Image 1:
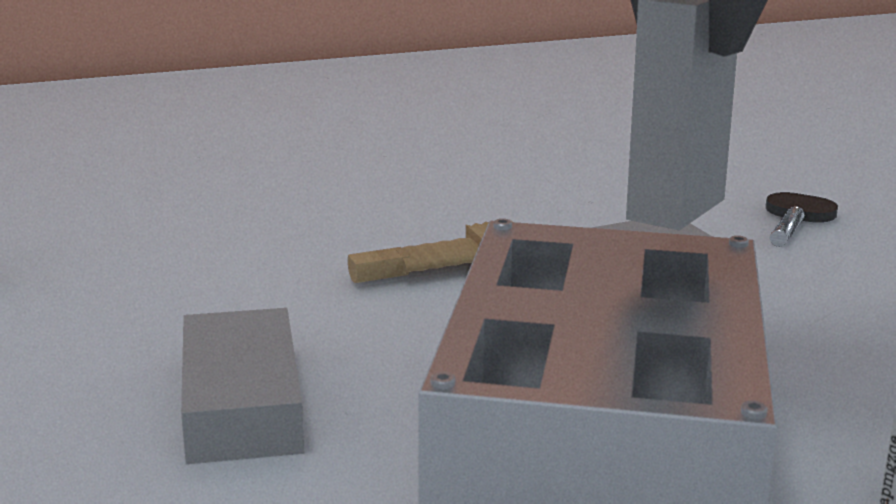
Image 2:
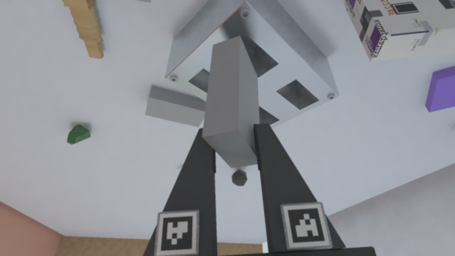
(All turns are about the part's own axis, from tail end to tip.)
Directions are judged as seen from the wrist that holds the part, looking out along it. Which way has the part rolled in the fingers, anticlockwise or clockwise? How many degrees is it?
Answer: anticlockwise, 19°
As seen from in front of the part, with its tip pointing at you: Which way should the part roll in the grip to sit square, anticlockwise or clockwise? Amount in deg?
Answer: anticlockwise, 19°
